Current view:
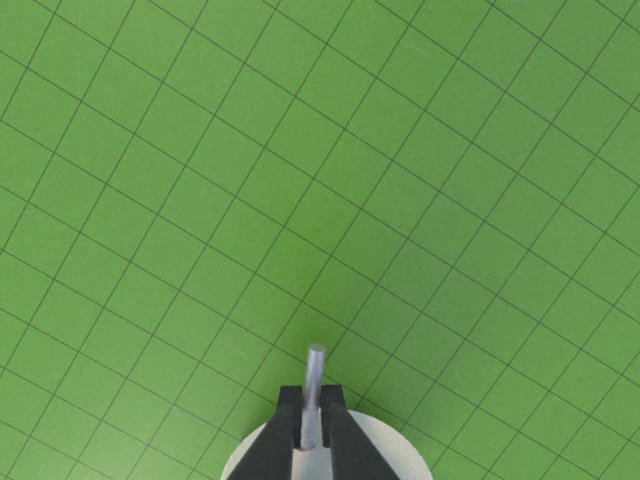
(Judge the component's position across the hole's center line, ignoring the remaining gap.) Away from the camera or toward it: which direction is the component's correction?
Away from the camera.
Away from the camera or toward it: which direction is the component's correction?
Away from the camera.
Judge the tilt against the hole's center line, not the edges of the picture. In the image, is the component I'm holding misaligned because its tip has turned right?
No
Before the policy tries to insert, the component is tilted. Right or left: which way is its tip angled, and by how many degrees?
Left, 7 degrees
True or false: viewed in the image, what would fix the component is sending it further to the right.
False
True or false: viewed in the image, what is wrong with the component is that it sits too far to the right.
True
